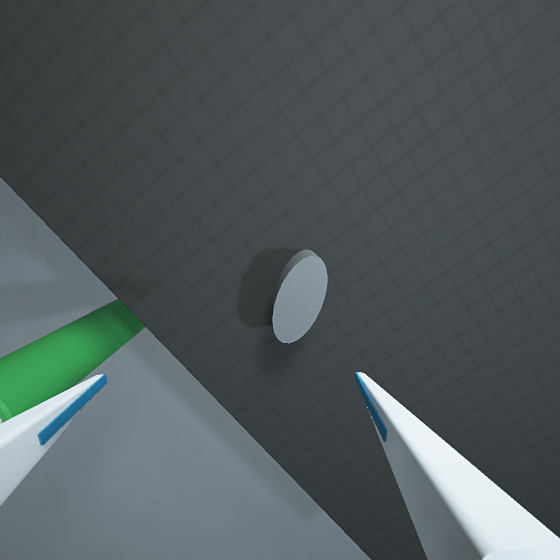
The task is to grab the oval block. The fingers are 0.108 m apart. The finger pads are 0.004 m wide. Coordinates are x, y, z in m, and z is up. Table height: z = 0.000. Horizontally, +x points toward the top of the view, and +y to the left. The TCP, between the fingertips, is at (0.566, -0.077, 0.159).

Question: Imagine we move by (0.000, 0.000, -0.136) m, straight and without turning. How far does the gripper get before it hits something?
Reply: About 0.116 m

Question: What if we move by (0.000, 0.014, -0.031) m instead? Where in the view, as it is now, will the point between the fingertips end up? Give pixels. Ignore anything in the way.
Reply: (215, 342)

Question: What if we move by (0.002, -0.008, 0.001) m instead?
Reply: (248, 373)

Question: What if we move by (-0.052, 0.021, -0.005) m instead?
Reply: (197, 460)

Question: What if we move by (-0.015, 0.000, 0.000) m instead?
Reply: (233, 406)
